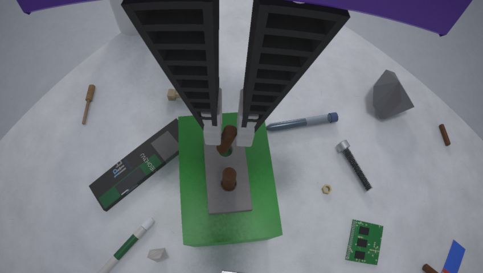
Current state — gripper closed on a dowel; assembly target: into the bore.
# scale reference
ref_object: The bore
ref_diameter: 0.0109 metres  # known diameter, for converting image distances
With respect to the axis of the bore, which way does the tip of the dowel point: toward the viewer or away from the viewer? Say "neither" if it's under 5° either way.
neither
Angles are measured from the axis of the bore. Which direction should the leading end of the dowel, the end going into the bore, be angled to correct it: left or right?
right
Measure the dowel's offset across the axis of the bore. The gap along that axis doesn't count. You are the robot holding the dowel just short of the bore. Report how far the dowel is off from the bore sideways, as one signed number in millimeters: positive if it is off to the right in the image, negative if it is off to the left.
-3 mm
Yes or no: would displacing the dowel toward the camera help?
No
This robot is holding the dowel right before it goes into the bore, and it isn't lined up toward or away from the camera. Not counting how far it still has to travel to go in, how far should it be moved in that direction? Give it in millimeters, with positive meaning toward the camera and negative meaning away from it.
-1 mm
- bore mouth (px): [225, 150]
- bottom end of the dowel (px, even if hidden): [222, 148]
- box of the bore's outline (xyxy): [218, 143, 232, 156]
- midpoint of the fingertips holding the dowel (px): [228, 133]
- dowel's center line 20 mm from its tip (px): [226, 138]
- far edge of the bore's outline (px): [225, 143]
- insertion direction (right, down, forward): [-0.06, 0.42, 0.90]
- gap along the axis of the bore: 7 mm
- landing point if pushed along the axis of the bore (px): [222, 151]
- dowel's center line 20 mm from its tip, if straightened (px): [222, 137]
